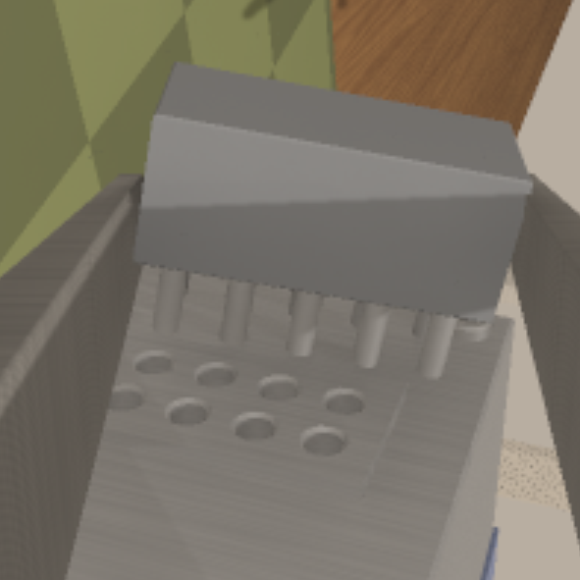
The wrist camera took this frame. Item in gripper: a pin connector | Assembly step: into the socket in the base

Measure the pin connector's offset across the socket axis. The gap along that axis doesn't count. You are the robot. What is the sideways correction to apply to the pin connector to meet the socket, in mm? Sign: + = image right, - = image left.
-11.4 mm
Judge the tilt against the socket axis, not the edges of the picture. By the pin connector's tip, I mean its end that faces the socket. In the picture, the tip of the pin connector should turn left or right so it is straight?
right
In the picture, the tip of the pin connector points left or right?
left
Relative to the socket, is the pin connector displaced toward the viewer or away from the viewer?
Away from the viewer
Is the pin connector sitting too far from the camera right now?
Yes
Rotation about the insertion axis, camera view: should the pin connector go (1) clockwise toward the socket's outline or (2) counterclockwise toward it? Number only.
1
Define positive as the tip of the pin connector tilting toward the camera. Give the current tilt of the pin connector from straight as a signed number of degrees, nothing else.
-3
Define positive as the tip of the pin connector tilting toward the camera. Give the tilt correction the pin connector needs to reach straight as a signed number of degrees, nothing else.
3
